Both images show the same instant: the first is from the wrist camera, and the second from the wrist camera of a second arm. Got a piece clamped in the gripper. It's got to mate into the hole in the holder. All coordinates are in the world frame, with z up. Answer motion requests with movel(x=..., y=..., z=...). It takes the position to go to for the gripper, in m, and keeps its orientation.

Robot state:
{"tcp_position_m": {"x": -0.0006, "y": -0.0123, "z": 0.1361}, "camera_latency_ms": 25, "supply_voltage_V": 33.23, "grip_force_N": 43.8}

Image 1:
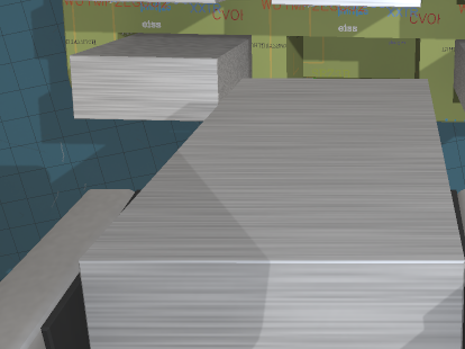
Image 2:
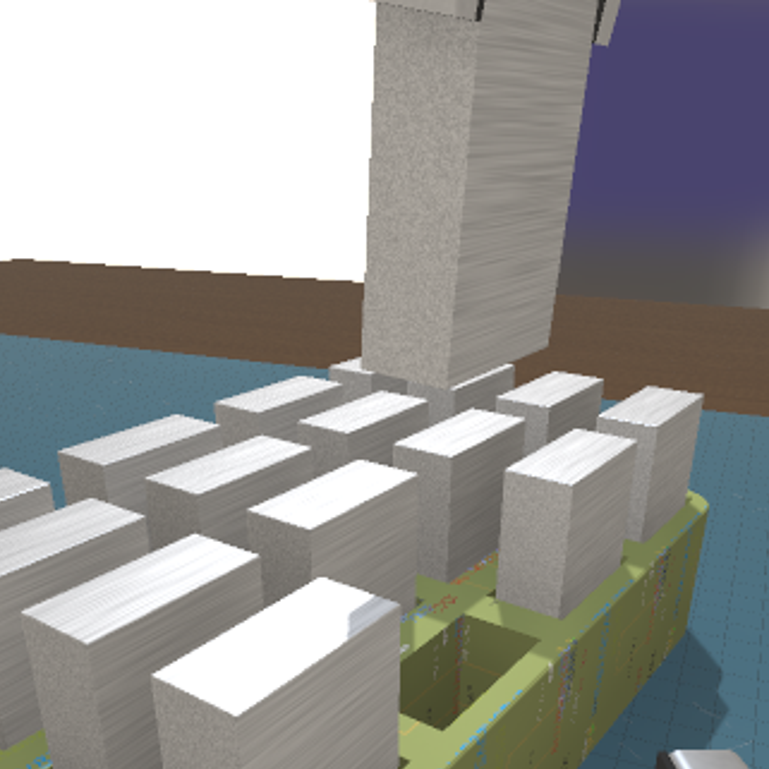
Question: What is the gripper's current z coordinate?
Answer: 0.1361
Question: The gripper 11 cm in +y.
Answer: movel(x=-0.0006, y=0.0977, z=0.1361)
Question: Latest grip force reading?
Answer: 43.8 N
